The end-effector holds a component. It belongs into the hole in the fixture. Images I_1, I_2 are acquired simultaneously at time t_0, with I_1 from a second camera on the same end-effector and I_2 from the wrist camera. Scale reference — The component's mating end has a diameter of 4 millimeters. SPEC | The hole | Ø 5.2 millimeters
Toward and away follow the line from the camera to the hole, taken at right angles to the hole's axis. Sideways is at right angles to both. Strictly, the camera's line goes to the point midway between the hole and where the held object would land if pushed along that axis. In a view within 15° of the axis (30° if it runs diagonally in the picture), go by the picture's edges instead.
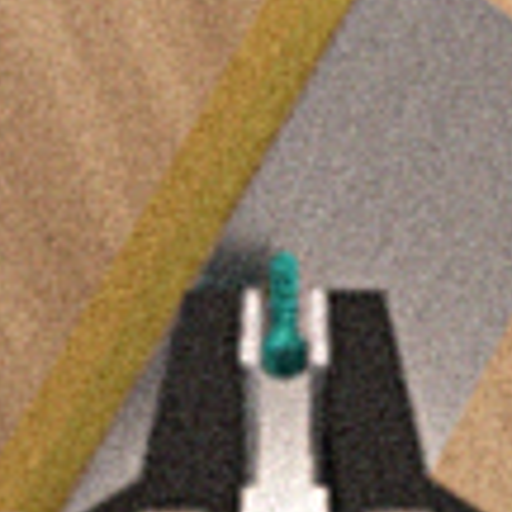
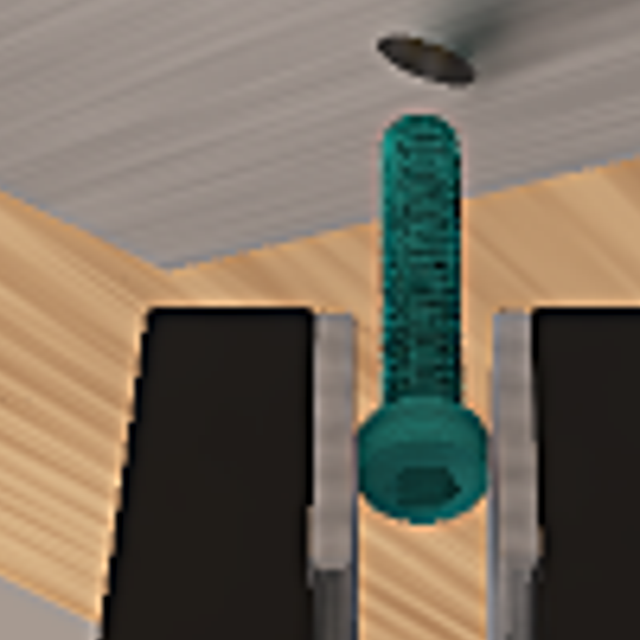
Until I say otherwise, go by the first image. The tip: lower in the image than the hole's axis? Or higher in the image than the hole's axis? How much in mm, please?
higher, 3.8 mm

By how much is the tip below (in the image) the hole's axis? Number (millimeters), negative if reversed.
-3.8

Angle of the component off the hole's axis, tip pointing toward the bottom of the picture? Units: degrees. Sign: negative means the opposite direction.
-31

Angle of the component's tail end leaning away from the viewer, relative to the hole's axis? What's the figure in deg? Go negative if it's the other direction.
-6

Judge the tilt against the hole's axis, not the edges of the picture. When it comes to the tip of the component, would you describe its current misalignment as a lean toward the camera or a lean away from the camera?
Away

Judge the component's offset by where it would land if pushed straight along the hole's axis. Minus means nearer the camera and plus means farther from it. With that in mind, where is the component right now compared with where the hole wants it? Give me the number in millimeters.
-2.2 mm
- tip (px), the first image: (284, 262)
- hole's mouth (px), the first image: (282, 290)
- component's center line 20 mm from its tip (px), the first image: (284, 348)
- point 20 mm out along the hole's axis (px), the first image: (332, 313)
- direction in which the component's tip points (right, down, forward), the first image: [0.00, -0.47, 0.88]
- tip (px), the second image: (420, 139)
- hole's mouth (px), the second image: (427, 60)
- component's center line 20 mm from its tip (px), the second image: (422, 439)
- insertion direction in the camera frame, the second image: [0.32, -0.92, 0.22]
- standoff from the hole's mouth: 2.5 mm
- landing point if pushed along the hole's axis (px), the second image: (436, 95)
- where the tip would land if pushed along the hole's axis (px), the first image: (278, 260)
